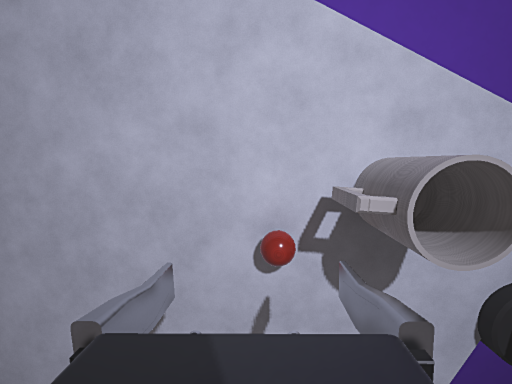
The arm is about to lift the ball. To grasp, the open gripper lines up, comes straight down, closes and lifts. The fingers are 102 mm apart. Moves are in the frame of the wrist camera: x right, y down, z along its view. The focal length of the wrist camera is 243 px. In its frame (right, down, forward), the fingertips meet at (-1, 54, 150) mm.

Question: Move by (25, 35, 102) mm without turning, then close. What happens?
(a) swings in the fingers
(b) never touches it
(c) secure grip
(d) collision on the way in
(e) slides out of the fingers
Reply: b

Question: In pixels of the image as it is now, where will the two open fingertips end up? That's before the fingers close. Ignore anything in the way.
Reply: (230, 278) and (329, 277)

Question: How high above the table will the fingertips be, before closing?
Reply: 19 mm
